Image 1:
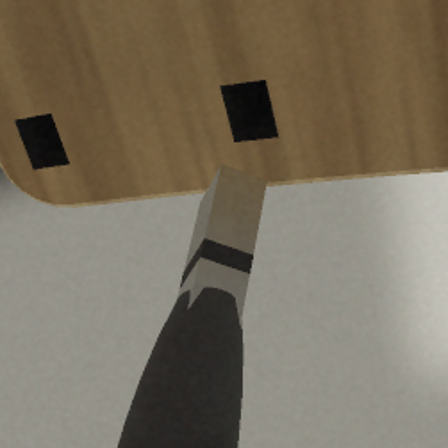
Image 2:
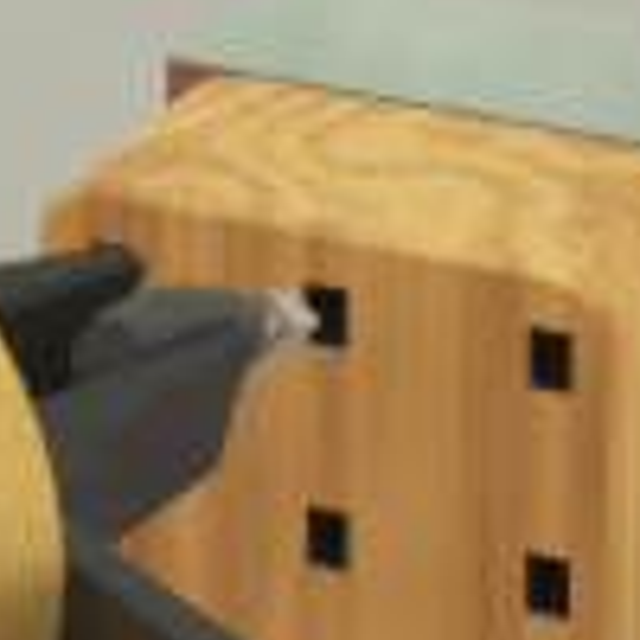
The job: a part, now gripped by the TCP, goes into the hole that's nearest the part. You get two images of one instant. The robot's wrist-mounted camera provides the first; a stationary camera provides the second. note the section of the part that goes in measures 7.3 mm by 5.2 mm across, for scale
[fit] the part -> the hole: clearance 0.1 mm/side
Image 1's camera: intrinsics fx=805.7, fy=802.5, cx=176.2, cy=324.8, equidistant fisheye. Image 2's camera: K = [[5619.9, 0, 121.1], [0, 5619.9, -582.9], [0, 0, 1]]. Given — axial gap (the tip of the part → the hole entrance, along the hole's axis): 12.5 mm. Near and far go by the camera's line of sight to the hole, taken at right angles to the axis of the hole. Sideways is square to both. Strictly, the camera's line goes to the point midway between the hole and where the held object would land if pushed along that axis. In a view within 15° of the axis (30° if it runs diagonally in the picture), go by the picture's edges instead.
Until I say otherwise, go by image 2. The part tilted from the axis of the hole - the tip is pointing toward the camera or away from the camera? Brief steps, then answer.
Tip at (285, 327)
50 mm back along its center line: (125, 348)
If it were straight, that would be at (85, 500)
The difference has a component of 110.4 px toward the camera
At about 7.49 px/mm, that's 110.4 / 7.49 = 14.7 mm
Its back end leans asin(14.7 / 50) = 17° that way, so its tip points away from the camera
Answer: Away
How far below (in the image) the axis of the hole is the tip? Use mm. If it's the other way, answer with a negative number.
-2.2
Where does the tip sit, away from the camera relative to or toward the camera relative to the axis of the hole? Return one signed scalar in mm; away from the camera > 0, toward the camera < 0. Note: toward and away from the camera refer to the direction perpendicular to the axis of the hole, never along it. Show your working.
Image 2: tip at (285, 327), hole at (327, 316)
Image 1: tip at (233, 189), hole at (249, 111)
Let g be the gap along the axis, d the offset away from image 2's camera, and s the offset downward in image 2
s ≈ -2.2 mm
In image 2 it looks 4.5 mm out along the axis: 0.56 g + 0.83 d = 4.5
In image 1 it looks 8.7 mm out along the axis: 0.45 g - 0.87 d - 0.18 s = 8.7
Solving: g = 12.6 mm, d = -3.1 mm
Answer: -3.1
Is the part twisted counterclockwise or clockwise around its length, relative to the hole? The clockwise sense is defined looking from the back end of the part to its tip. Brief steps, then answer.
Across its tip, its midline runs from (269, 311) to (300, 344)
Matched to the hole, that would run from (264, 324) to (306, 331)
So it's rolled about 36° clockwise
Answer: Clockwise
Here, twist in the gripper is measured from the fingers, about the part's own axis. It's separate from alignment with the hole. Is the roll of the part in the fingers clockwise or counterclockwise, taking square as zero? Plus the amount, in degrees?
Clockwise, 17 degrees
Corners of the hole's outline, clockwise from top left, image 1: (220, 86), (265, 80), (277, 136), (234, 141)
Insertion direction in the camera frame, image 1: [0.24, -0.64, 0.73]
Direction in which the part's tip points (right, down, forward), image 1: [0.20, -0.86, 0.46]
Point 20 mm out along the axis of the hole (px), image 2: (253, 381)
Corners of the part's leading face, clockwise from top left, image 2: (290, 289), (321, 321), (279, 366), (249, 333)
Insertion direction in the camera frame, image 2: [0.46, -0.23, 0.86]
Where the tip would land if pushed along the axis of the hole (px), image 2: (331, 288)
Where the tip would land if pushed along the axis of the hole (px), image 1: (252, 139)
